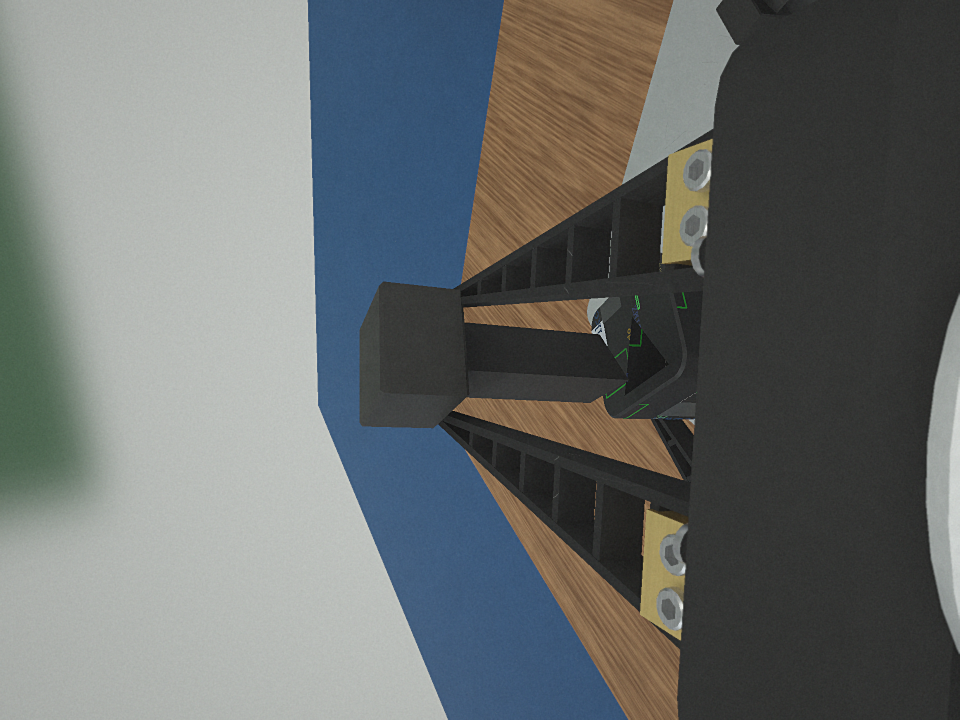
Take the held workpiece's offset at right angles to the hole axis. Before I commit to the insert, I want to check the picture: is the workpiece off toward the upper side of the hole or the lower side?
It's off toward the lower side in the picture.
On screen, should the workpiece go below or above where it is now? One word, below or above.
above
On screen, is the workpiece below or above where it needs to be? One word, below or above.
below
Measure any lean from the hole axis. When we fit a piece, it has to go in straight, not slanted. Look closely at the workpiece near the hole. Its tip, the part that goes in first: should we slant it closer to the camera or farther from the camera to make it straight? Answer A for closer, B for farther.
A
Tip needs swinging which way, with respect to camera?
Toward the camera.
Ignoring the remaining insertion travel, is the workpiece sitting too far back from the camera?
Yes.
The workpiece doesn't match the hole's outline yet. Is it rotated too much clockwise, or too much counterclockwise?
It's rotated too much clockwise.
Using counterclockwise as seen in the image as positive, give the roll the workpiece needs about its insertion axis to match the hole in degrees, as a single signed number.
2.4
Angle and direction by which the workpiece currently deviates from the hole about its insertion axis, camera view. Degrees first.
2.4° clockwise
